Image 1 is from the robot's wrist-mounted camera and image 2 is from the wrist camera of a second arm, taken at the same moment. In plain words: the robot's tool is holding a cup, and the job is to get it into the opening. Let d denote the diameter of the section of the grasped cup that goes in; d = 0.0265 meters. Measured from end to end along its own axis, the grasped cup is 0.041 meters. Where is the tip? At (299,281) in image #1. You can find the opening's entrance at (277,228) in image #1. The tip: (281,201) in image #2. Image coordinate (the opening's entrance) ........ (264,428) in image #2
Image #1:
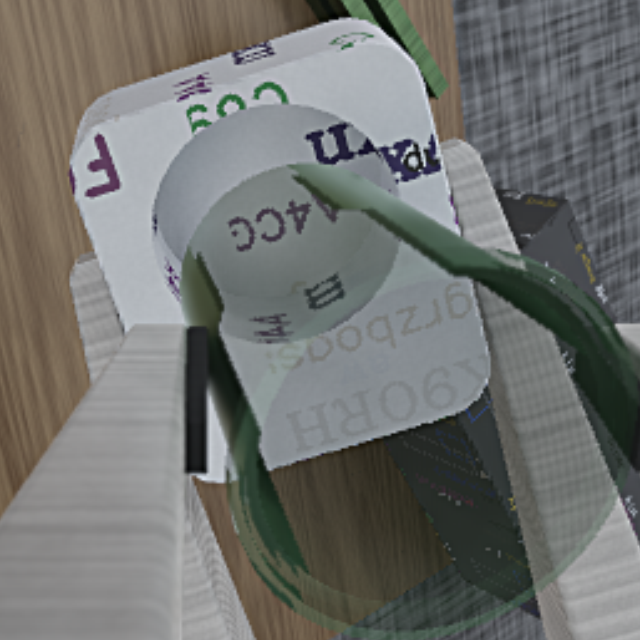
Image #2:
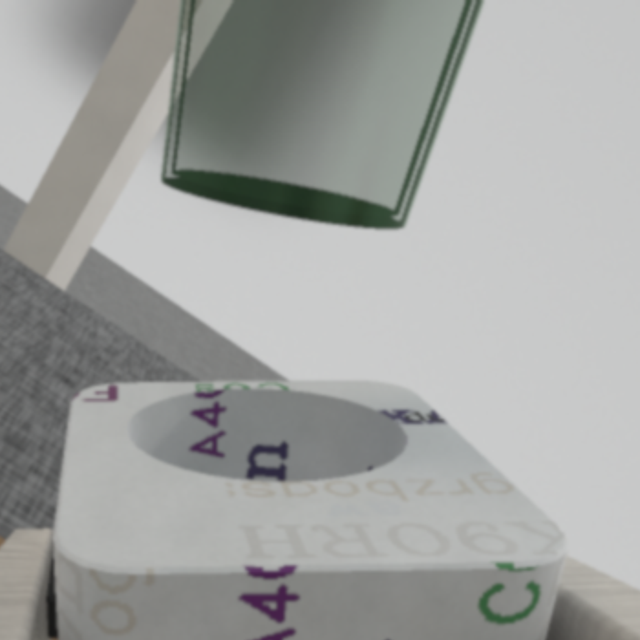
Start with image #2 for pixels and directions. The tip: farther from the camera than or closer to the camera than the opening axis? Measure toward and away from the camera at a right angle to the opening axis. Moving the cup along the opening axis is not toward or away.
farther
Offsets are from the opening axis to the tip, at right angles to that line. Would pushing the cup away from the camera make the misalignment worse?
Yes
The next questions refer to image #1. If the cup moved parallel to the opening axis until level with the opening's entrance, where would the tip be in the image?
(277,211)
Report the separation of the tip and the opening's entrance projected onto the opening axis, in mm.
24.9
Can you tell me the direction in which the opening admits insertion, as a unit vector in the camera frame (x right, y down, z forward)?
[-0.07, -0.39, 0.92]
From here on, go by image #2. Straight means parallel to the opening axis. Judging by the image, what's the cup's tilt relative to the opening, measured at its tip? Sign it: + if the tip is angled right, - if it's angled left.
-9°
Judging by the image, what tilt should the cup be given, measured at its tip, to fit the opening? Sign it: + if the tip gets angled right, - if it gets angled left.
9°
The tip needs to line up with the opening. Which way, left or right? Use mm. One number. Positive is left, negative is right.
0.2
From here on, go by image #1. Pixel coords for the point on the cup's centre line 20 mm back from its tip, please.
(357,353)
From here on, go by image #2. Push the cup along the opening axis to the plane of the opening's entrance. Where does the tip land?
(266,422)
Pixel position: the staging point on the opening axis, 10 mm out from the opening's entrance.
(270,344)
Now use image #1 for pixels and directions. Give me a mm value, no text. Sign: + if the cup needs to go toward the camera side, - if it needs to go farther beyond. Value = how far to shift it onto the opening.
-2.2
